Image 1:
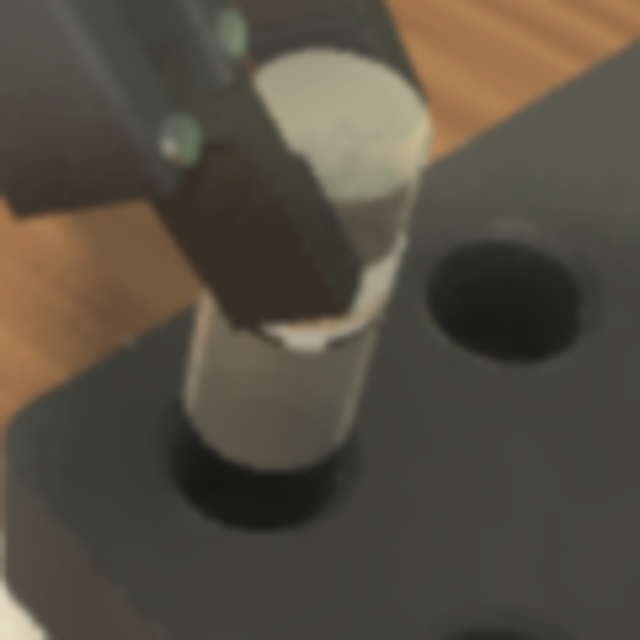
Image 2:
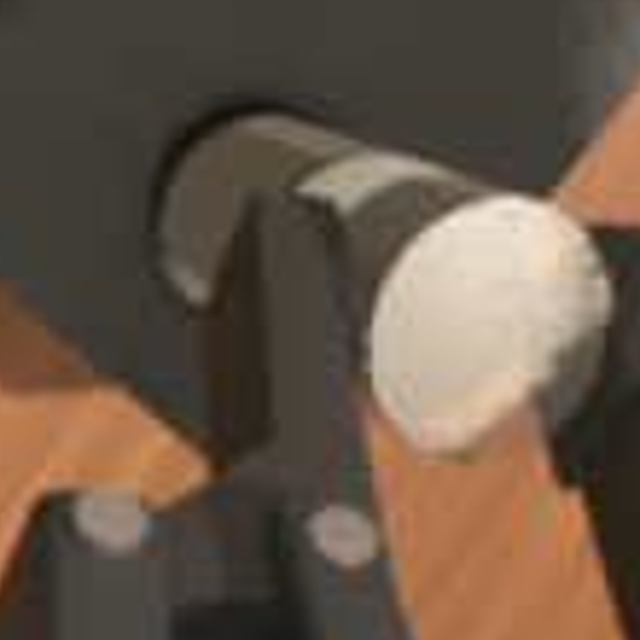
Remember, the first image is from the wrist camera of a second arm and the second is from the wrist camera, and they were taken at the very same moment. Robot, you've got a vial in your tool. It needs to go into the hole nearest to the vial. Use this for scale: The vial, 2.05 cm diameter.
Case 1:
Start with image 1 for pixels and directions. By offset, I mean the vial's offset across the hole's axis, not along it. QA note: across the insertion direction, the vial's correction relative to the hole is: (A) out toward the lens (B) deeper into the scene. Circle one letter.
A
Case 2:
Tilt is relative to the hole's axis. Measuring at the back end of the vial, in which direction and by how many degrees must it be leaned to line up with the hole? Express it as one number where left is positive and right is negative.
+2°
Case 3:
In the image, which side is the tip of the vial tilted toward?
Left
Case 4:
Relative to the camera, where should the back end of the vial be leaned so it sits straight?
Away from the camera
